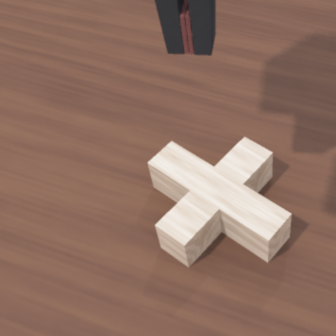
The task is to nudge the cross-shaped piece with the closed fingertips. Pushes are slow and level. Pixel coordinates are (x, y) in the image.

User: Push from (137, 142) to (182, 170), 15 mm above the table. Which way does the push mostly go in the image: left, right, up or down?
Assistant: right

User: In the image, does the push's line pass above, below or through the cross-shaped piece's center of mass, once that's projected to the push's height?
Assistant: Through it

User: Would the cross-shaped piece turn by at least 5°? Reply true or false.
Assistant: false
